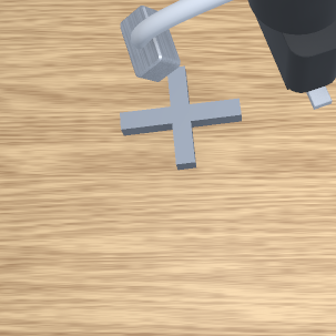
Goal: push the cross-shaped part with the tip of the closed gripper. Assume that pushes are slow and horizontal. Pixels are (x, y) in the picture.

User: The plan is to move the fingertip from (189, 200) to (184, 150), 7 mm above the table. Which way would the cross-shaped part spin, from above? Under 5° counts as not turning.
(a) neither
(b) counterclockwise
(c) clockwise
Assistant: a
